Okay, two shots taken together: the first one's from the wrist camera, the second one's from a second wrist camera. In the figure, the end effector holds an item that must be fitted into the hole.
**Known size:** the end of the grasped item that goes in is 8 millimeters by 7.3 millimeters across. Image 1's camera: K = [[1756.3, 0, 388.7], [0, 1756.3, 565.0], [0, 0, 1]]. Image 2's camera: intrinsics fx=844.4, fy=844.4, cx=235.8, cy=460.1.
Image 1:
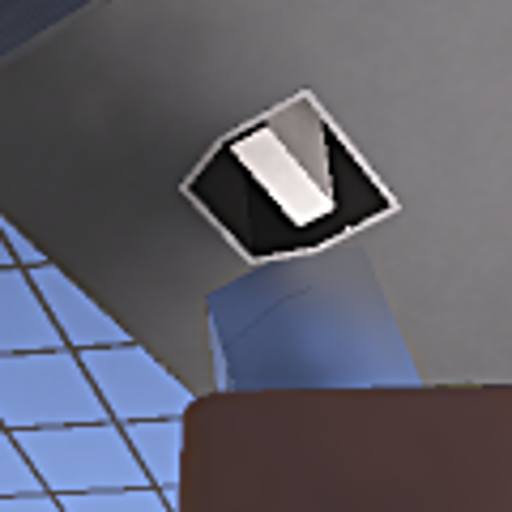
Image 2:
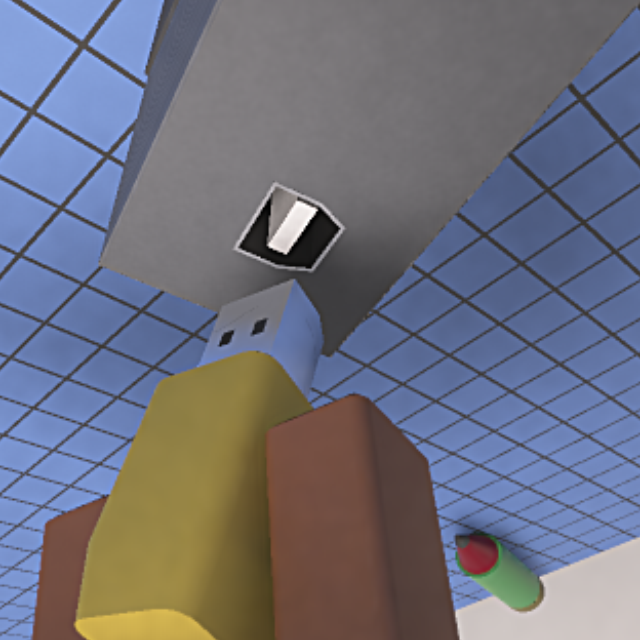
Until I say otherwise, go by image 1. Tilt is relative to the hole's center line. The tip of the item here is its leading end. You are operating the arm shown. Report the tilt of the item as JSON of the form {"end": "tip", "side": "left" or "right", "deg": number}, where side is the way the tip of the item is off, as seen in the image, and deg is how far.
{"end": "tip", "side": "left", "deg": 8}

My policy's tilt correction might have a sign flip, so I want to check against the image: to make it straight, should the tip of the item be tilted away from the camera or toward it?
The tip should be tilted toward the camera.

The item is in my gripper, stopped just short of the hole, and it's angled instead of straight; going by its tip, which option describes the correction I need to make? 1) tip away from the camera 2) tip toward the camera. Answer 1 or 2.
2

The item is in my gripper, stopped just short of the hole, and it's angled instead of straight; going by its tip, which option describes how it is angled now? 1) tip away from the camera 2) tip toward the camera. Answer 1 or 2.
1

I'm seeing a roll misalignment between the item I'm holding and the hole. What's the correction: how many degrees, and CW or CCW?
30° CCW

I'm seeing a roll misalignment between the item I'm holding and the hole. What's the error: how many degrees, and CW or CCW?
30° CW

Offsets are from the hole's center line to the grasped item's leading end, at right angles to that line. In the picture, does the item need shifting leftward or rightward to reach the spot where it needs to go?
It needs shifting rightward.

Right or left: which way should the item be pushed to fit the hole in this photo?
It should be pushed to the right.

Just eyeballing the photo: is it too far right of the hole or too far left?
It's too far left.

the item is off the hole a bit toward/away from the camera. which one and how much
toward, 1.2 mm

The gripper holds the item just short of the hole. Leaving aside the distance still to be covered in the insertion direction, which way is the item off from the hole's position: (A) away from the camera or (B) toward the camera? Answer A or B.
B
